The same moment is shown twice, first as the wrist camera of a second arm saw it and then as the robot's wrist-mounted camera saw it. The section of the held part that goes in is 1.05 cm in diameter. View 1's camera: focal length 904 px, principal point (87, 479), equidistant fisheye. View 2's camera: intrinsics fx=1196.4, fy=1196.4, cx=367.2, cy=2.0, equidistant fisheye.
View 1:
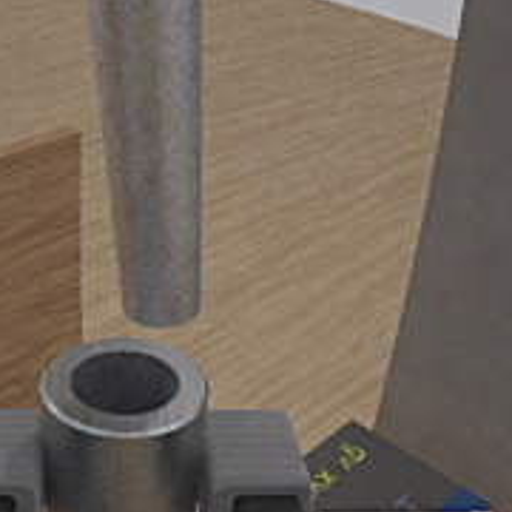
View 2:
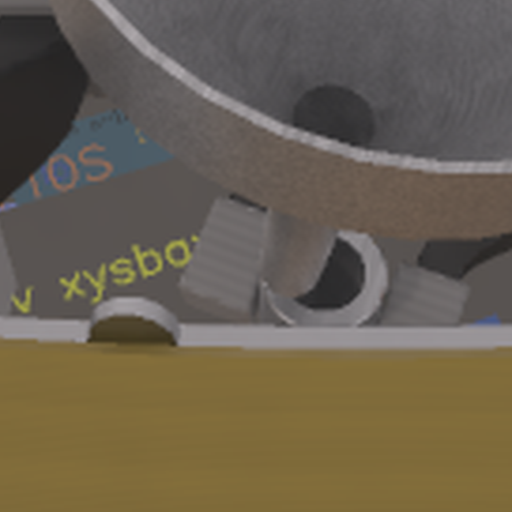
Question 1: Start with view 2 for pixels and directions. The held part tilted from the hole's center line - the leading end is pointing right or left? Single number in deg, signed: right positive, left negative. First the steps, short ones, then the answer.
Leading end at (289, 268)
50 mm back along its center line: (348, 72)
If it were straight, that would be at (301, 68)
The difference has a component of 47.5 px right
At about 10.18 px/mm, that's 47.5 / 10.18 = 4.7 mm
Its rear end leans asin(4.7 / 50) = 5° that way, so its leading end points left
So: -5

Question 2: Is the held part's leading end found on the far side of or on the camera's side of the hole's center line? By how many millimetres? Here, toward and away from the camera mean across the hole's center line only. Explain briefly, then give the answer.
View 2: leading end at (289, 268), hole at (323, 272)
View 1: leading end at (161, 305), hole at (124, 381)
Let g be the gap along the axis, d the offset away from view 2's camera, and s the offset to the right in view 2
s ≈ -4.8 mm
In view 2 it looks 0.0 mm out along the axis: 0.39 g + 0.92 d + 0.03 s = 0.0
In view 1 it looks 8.2 mm out along the axis: 0.81 g - 0.55 d - 0.19 s = 8.2
Solving: g = 7.1 mm, d = -2.8 mm
So: Camera's side, 2.8 mm

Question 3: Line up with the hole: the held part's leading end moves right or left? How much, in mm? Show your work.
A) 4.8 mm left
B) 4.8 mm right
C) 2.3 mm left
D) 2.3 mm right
Leading end at (289, 268), hole at (323, 272)
Gap along the axis ≈ 7.0 mm
Pushed straight in, it lands at (287, 287)
Its miss has a component of 34.5 px left
Scale that way ≈ 7.15 px/mm
Offset = 34.5 / 7.15 = 4.8 mm
So: B
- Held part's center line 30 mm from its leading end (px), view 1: (145, 30)
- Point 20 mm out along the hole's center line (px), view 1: (129, 210)
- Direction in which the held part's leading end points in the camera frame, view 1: [0.09, 0.72, 0.69]
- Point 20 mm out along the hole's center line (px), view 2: (331, 211)
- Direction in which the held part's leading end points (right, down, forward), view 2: [-0.17, 0.57, 0.80]
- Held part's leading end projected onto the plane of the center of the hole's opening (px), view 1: (158, 360)

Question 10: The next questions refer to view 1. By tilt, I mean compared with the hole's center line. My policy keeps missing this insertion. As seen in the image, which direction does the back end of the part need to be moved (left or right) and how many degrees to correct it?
Right, 5 degrees
